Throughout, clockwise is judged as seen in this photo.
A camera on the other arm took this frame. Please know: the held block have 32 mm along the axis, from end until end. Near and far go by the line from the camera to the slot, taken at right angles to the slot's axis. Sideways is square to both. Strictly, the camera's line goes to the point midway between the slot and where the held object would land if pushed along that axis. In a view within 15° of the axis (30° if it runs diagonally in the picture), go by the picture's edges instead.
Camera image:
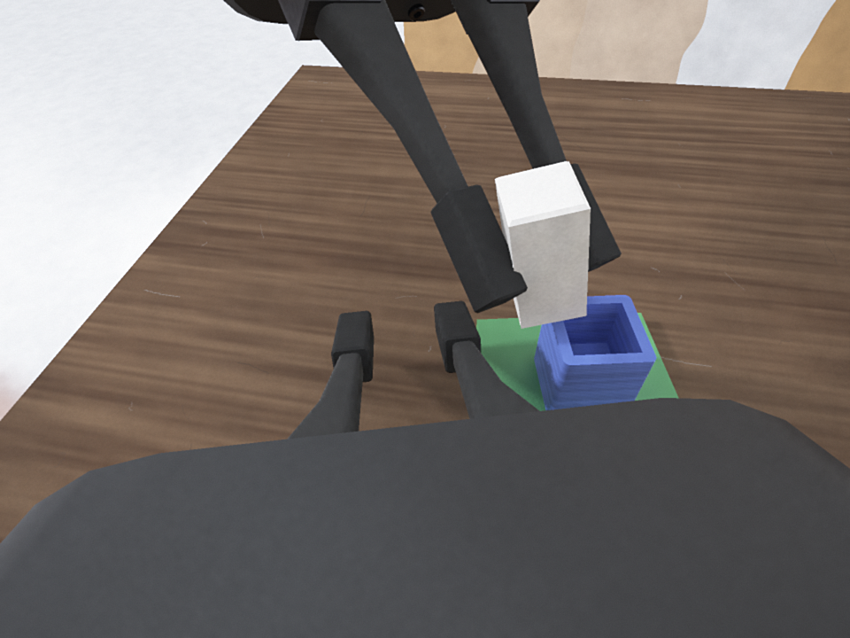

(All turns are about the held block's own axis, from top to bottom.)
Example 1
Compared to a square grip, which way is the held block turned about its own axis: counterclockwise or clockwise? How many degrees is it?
30 deg clockwise
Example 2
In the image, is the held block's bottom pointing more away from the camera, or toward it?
Away
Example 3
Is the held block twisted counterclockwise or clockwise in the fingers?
Clockwise
